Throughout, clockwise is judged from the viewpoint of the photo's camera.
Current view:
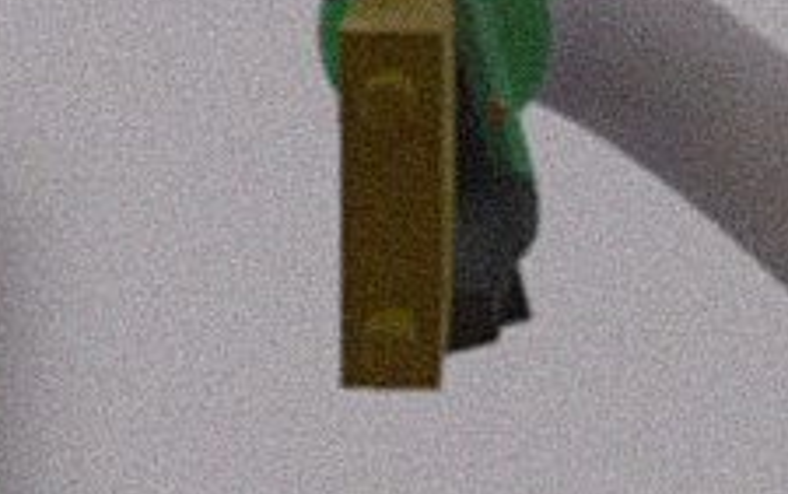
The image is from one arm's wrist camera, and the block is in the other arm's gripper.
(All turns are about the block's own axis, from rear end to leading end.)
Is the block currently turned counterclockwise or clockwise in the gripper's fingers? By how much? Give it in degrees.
Clockwise, 15°
